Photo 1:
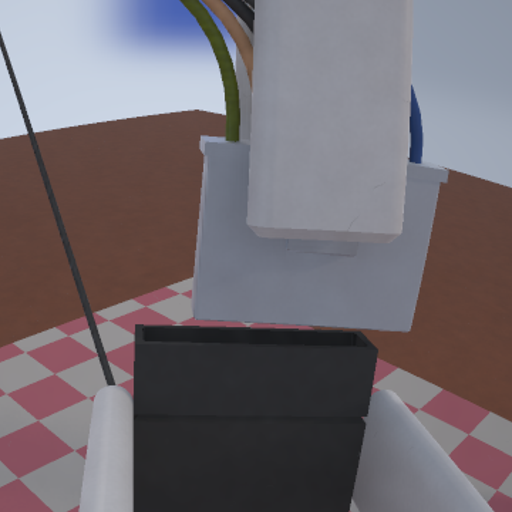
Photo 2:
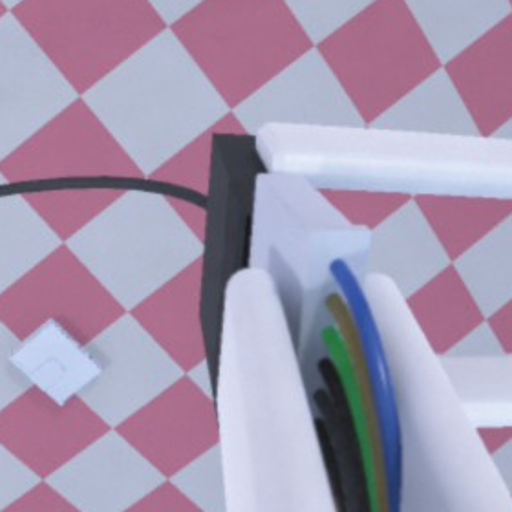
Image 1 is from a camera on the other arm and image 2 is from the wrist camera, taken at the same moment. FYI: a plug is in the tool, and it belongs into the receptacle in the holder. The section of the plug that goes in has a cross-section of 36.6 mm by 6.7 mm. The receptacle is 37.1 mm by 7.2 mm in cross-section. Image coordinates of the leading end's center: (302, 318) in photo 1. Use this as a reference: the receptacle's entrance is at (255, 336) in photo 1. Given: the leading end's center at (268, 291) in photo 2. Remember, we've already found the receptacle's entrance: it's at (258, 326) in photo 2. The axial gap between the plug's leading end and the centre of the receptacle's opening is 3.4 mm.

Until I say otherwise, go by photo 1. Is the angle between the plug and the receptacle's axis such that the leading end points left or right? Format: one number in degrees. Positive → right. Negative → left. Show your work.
Leading end at (302, 318)
10 mm back along its center line: (311, 260)
If it were straight, that would be at (308, 259)
The difference has a component of 3.0 px right
At about 6.25 px/mm, that's 3.0 / 6.25 = 0.5 mm
Its tail end leans asin(0.5 / 10) = 3° that way, so its leading end points left
Answer: -3
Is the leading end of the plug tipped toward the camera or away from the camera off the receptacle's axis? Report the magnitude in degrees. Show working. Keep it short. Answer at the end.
If it were straight, the plug would be seen about 74° from end-on
It's seen about 69° from end-on
Its tail end leans 74 - 69 = 5° toward the camera, so its leading end points away from the camera
Answer: Away, 5°
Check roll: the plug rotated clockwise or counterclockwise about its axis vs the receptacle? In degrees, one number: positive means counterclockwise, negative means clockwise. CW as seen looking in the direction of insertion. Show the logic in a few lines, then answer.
Across its leading end, its midline runs from (192, 312) to (404, 325)
Matched to the receptacle, that would run from (191, 312) to (404, 325)
So it's rolled about 0°
Answer: 0
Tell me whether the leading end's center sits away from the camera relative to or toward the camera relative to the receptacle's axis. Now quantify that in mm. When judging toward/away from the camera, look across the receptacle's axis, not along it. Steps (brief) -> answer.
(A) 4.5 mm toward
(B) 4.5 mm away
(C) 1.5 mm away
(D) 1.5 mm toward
Photo 1: leading end at (302, 318), receptacle at (255, 336)
Photo 2: leading end at (268, 291), receptacle at (258, 326)
Let g be the gap along the axis, d the offset away from photo 1's camera, and s the offset to the right in photo 1
s ≈ 7.4 mm
In photo 1 it looks 3.7 mm out along the axis: 0.95 g + 0.32 d - 0.01 s = 3.7
In photo 2 it looks 2.9 mm across the axis (right is positive): -0.83 d + 0.56 s = 2.9
Solving: g = 3.5 mm, d = 1.5 mm
Answer: C
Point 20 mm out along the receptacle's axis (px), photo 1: (265, 215)
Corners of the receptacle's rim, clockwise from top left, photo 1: (142, 326), (355, 332), (368, 347), (142, 341)
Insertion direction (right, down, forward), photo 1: [-0.04, 0.94, 0.35]
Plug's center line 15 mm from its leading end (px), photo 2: (295, 334)
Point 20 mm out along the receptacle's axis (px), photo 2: (278, 391)
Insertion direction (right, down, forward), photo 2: [-0.08, -0.35, 0.93]
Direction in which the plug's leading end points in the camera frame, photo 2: [-0.17, -0.33, 0.93]
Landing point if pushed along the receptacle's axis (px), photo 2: (265, 282)
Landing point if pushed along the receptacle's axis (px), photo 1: (300, 338)
